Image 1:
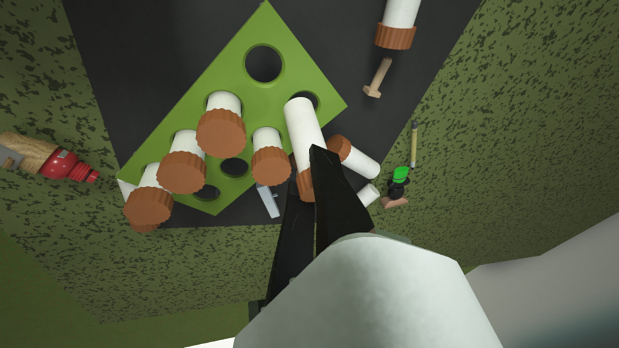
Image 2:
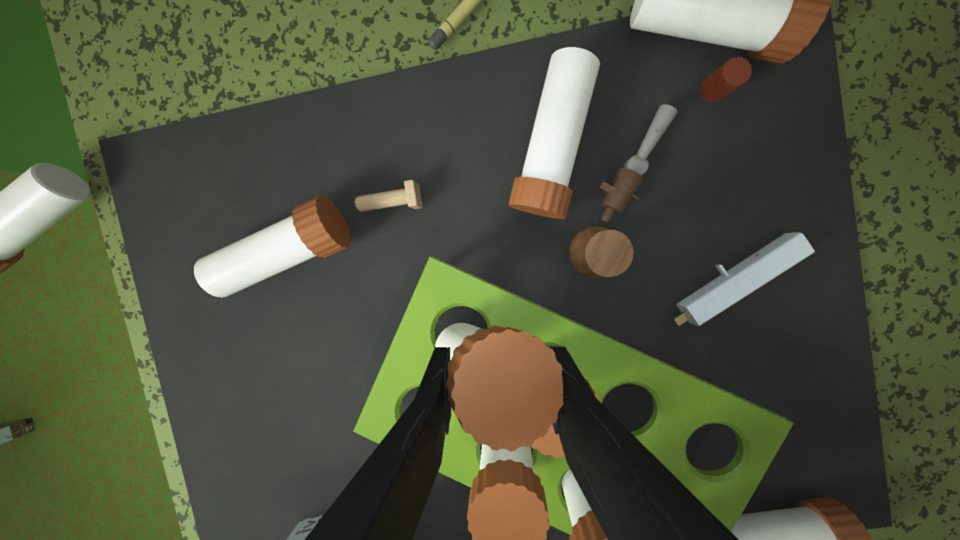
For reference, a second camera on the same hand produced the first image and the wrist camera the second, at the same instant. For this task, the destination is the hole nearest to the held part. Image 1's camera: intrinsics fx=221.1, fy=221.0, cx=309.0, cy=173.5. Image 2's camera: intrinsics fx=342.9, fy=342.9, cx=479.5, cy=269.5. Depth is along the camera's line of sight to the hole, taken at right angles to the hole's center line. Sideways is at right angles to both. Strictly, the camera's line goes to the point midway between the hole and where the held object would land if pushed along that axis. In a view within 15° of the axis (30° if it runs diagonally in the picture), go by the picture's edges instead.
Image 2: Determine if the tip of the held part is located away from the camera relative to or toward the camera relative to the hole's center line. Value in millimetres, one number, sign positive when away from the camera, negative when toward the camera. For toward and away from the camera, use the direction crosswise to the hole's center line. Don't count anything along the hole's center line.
6
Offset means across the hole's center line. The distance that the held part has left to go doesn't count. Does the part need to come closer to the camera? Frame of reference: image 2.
Yes.
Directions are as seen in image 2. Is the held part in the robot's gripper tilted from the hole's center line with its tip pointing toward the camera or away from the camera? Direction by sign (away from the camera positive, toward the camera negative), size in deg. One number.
15
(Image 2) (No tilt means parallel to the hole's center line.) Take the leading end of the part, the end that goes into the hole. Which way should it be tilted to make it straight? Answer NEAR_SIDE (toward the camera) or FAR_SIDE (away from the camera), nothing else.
NEAR_SIDE
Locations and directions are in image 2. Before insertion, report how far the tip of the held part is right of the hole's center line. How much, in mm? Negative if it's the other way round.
3
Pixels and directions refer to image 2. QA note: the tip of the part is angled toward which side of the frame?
Left
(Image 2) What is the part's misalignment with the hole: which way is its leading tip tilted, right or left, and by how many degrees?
Left, 11 degrees
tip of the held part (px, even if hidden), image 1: (297, 107)
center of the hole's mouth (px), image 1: (303, 107)
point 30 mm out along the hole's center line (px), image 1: (311, 125)
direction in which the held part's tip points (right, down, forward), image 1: [-0.24, -0.87, 0.44]
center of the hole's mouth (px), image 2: (461, 333)
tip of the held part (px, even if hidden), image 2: (460, 348)
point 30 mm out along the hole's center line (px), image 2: (452, 351)
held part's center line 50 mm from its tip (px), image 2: (483, 367)
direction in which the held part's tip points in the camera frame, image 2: [-0.22, 0.09, 0.97]
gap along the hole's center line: 4 mm
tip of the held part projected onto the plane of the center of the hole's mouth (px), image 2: (461, 346)
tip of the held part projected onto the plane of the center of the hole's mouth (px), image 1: (296, 105)
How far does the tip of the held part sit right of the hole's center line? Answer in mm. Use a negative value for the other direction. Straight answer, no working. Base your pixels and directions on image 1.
-5
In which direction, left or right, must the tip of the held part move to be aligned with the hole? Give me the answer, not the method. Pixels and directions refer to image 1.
right
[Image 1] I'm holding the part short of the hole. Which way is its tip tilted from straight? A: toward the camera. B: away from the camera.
A
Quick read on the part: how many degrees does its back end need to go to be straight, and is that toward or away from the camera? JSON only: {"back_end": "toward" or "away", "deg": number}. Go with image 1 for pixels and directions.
{"back_end": "toward", "deg": 18}
